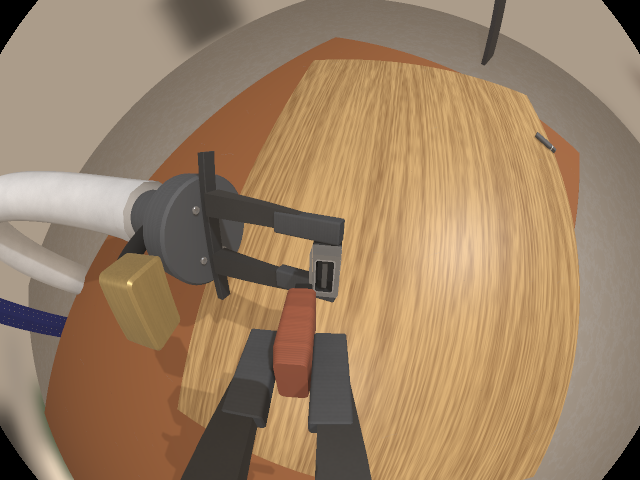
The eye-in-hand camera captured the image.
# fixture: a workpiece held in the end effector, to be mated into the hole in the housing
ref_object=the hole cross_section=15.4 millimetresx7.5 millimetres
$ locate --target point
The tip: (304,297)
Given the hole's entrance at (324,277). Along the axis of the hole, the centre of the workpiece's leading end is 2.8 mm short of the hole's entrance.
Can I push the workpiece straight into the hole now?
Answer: Not yet. Tilt the workpiece's rear end 4 deg left and 3 deg to the far side, pivoting on its tip. Shift the workpiece 6.5 mm right and 11.0 mm to the near side. Then guide it straight in.

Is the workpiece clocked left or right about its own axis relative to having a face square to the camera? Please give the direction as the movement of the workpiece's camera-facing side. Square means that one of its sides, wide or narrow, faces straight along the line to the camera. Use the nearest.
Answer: left
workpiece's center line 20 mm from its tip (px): (299,328)
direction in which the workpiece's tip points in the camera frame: [0.03, -0.36, 0.93]
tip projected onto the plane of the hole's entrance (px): (305,293)
